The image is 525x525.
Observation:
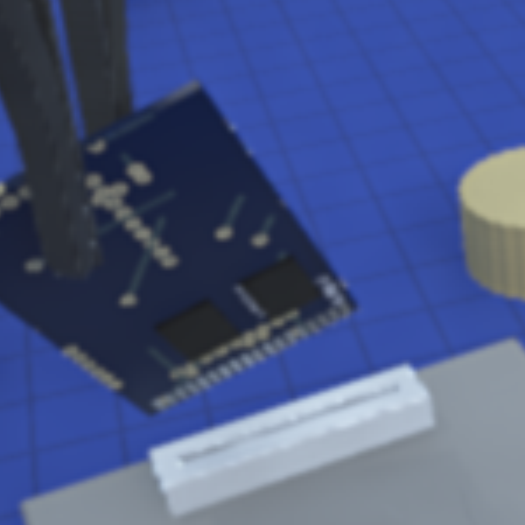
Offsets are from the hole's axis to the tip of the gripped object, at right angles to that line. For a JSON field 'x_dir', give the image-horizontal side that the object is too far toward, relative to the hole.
left
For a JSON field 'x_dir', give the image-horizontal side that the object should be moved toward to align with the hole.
right
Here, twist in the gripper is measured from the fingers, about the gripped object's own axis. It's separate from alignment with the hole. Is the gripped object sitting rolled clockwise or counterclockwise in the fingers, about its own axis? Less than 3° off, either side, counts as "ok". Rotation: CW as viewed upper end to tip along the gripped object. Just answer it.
Counterclockwise
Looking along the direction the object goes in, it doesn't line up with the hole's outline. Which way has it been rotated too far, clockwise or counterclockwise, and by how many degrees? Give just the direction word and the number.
clockwise 4.9
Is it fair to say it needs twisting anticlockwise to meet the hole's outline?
Yes
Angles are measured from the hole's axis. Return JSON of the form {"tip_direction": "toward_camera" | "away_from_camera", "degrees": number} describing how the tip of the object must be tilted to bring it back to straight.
{"tip_direction": "toward_camera", "degrees": 24.6}
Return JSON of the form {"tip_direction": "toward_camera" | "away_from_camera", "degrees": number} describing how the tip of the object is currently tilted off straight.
{"tip_direction": "away_from_camera", "degrees": 24.6}
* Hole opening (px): (291, 422)
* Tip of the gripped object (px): (253, 360)
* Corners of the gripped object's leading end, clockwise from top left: (148, 410), (356, 302), (360, 309), (151, 418)
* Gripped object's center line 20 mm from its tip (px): (199, 305)
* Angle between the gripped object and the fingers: 34.0°
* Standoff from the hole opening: 0.0148 m
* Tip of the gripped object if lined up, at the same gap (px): (275, 353)
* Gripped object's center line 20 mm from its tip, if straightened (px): (227, 256)
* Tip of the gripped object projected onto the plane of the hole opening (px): (271, 428)
